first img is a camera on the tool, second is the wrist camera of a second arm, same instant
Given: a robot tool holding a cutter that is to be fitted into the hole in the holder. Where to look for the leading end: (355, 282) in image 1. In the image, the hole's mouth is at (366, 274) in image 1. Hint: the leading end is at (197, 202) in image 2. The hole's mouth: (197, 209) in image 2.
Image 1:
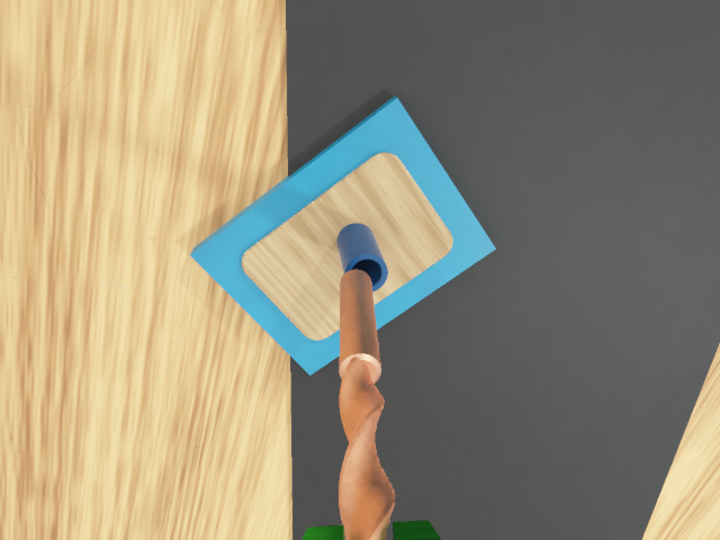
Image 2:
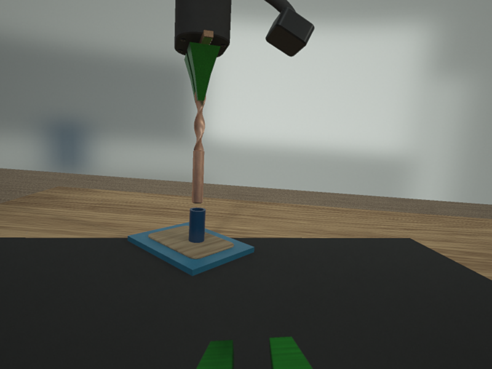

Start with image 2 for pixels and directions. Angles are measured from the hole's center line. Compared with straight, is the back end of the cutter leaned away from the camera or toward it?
Away from the camera
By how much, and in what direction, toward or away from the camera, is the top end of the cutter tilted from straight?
5° away from the camera
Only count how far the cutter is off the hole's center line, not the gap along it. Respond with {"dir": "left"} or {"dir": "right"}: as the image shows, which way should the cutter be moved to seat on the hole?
{"dir": "right"}
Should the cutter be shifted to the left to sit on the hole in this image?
No
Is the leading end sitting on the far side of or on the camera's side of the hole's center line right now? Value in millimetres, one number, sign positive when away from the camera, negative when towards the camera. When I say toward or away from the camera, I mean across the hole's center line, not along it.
4.8
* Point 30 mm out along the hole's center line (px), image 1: (378, 312)
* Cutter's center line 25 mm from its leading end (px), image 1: (357, 316)
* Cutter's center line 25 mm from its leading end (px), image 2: (197, 179)
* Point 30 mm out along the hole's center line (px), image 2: (198, 181)
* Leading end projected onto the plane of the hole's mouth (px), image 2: (197, 208)
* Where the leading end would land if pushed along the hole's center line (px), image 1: (353, 275)
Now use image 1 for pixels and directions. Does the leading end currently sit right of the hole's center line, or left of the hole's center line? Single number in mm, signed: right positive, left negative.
-4.8
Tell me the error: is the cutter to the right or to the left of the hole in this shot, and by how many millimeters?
To the left, 4.8 millimeters
